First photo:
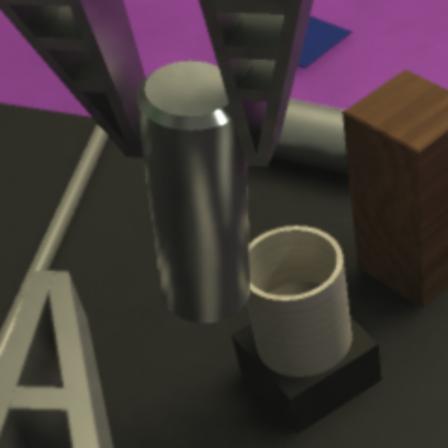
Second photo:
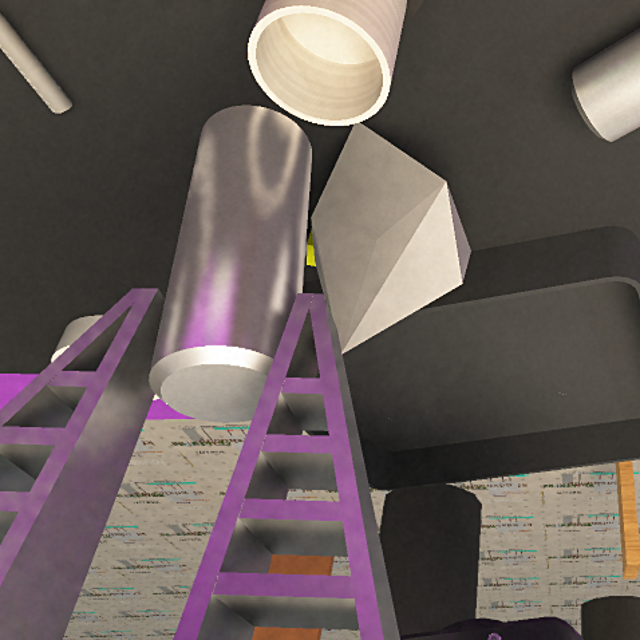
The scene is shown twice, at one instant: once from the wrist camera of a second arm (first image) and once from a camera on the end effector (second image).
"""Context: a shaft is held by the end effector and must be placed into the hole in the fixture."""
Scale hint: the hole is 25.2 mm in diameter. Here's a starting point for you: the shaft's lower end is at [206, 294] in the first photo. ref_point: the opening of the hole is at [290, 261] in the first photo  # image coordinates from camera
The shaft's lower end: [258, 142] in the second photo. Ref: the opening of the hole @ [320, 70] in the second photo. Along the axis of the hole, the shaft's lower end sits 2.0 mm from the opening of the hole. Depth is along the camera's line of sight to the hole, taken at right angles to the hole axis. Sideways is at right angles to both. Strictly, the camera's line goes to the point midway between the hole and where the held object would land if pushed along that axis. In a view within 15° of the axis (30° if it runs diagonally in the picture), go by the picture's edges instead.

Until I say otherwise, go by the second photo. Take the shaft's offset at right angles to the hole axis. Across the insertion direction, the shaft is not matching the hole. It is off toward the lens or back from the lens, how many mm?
Back from the lens, 24 mm.
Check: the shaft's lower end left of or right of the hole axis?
left
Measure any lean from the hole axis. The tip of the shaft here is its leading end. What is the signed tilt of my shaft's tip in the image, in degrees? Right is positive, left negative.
-7°
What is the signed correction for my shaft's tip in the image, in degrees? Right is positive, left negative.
7°
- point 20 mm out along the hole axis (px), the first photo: [281, 206]
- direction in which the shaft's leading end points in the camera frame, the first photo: [-0.10, 0.65, 0.76]
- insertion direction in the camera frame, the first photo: [0.04, 0.67, 0.74]
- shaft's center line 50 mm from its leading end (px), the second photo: [233, 320]
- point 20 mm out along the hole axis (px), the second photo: [301, 133]
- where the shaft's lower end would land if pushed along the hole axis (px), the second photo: [260, 136]
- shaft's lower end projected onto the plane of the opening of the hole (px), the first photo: [207, 299]
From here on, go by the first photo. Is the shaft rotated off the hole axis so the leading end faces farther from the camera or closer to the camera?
farther
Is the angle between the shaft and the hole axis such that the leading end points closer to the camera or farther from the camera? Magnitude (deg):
farther, 3°
